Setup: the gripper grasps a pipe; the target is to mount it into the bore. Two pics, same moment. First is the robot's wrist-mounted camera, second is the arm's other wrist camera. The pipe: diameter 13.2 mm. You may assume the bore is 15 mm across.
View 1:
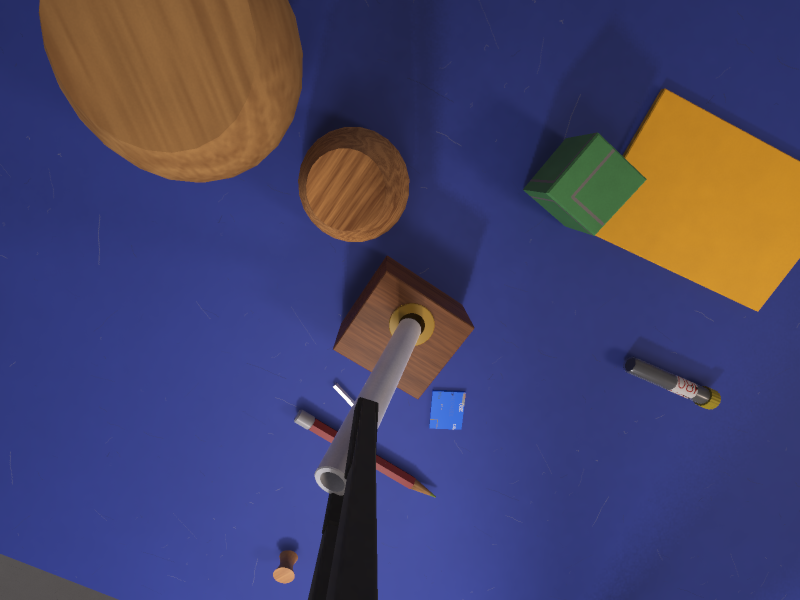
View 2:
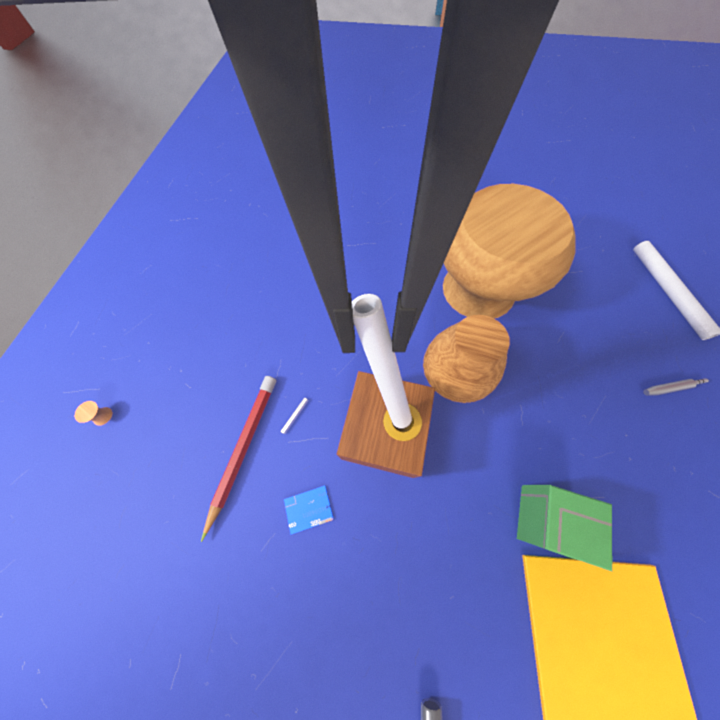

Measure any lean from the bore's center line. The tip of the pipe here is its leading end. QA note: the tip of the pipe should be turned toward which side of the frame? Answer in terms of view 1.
Left

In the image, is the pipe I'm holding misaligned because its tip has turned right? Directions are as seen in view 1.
Yes

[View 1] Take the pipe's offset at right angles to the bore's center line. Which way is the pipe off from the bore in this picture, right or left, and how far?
Left, 1 mm

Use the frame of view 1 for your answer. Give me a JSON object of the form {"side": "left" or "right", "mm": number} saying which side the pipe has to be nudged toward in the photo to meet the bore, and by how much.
{"side": "right", "mm": 1}

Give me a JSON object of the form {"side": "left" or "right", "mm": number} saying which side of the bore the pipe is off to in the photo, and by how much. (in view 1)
{"side": "left", "mm": 1}

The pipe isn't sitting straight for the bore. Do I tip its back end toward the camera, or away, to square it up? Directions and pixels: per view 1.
Toward
